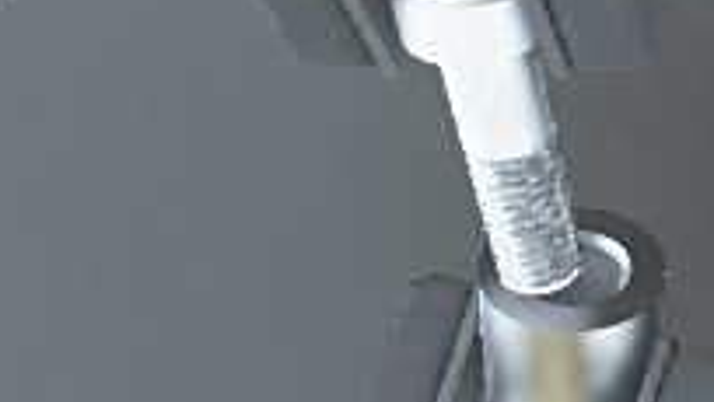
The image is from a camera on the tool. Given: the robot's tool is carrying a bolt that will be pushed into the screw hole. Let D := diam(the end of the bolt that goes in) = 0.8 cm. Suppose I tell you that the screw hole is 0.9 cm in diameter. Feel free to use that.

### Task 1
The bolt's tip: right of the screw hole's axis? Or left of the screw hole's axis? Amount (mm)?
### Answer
3 mm left

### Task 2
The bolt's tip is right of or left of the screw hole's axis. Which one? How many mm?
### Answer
3 mm left

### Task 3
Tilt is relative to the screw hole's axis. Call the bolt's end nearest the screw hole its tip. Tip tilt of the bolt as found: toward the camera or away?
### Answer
As found, the tip is tilted 2° toward the camera.

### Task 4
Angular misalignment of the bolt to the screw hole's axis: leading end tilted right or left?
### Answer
Right

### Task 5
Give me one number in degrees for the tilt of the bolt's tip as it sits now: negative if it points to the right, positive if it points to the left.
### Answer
-9°

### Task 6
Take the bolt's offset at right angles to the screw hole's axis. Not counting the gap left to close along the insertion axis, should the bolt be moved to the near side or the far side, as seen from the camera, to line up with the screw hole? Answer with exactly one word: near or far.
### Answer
far

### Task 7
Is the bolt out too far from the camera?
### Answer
No

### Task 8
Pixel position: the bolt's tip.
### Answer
(541,267)

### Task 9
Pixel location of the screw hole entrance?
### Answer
(573,267)

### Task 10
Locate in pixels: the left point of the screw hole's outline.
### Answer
(524,269)

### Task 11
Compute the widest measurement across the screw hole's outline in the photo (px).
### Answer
98

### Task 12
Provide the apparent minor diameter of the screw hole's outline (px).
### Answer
64

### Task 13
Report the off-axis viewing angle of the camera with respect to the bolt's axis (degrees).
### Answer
50

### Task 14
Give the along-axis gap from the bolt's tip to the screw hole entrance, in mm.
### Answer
1

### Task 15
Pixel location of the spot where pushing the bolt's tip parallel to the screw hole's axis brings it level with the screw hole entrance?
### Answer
(542,278)
